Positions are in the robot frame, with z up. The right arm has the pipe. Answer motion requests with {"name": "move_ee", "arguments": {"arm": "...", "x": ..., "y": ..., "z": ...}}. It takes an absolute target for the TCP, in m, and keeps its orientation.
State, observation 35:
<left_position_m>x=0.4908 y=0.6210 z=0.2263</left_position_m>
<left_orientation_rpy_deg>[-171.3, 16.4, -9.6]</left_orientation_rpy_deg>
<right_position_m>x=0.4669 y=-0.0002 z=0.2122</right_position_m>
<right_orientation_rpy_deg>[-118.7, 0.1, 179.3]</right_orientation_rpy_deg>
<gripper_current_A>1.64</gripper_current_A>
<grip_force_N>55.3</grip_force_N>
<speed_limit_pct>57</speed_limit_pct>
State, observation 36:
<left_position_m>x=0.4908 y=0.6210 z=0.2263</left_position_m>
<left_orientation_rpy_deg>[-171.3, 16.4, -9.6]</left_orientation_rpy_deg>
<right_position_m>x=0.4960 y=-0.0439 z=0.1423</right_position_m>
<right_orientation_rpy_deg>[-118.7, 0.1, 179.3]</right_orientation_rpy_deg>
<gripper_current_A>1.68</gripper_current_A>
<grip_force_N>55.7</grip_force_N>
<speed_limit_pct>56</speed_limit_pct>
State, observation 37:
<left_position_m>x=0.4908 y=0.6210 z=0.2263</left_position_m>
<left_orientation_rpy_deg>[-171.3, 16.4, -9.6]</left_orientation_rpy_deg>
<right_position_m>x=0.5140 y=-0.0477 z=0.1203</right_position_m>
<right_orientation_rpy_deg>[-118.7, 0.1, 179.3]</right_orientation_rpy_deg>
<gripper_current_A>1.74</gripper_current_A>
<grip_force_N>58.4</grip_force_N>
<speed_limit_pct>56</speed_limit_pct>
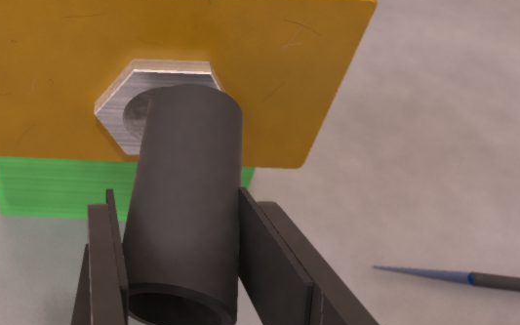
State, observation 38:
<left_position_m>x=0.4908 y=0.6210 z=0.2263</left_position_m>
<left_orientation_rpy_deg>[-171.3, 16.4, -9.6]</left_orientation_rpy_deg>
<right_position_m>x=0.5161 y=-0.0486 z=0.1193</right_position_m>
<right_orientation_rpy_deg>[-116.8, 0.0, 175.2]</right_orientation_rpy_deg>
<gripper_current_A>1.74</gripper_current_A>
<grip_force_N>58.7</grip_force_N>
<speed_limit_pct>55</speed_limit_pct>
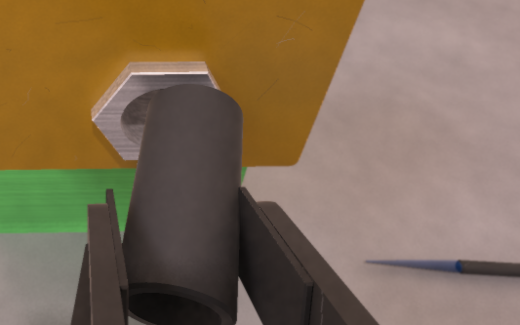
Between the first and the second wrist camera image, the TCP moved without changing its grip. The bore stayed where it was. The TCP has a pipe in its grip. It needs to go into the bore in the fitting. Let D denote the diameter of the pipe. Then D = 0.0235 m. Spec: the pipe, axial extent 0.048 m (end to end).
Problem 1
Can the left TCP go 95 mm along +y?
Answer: {"name": "move_ee", "arguments": {"arm": "left", "x": 0.4908, "y": 0.7160, "z": 0.2263}}
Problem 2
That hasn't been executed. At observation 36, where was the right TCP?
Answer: x=0.4960 y=-0.0439 z=0.1423
